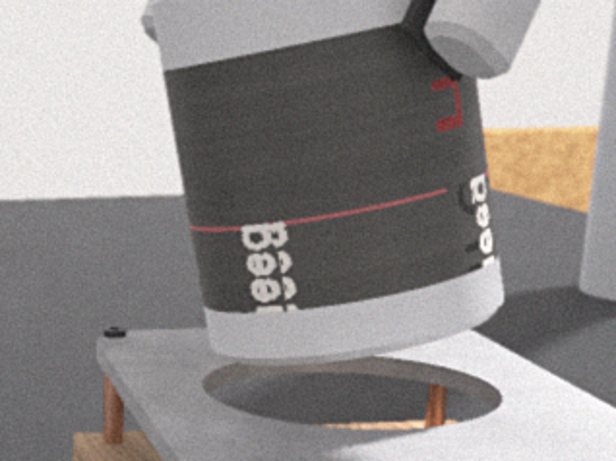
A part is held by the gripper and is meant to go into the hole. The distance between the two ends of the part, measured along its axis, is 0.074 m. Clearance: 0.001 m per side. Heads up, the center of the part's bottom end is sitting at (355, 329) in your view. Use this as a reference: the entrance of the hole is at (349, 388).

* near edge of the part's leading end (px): (353, 358)
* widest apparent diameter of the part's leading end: 276 px
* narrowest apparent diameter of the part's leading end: 53 px
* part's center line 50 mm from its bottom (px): (318, 87)
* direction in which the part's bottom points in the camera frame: [0.20, 0.95, 0.24]
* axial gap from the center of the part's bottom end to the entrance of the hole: 12.6 mm
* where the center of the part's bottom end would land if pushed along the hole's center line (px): (351, 387)
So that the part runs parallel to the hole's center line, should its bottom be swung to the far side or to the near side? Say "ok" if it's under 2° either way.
ok
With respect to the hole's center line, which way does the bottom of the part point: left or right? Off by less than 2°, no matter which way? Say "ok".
right
